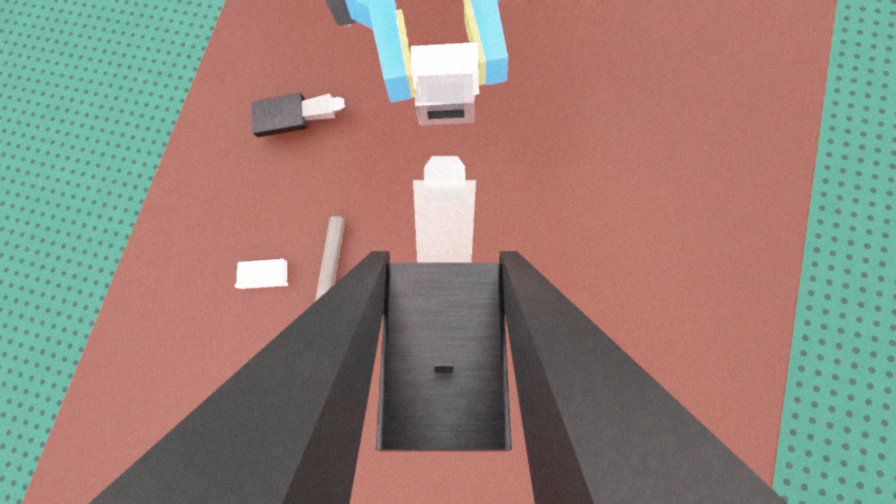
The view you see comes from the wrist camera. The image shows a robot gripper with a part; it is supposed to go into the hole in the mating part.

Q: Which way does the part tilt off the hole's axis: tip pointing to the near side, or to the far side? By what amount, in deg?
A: Far side, 2.4°
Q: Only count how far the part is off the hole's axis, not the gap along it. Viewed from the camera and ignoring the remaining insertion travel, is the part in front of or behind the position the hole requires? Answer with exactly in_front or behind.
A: in_front
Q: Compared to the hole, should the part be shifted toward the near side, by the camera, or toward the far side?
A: Toward the far side, 3.3 mm.
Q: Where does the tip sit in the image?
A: [444, 159]
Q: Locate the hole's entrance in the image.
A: [445, 114]
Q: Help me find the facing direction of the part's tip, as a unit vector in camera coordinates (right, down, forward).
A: [0.00, -0.91, 0.42]
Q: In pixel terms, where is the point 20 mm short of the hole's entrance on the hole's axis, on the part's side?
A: [445, 167]
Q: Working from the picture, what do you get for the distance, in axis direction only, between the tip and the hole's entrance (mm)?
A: 19.0 mm
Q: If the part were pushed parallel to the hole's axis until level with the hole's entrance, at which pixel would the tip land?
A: [445, 107]
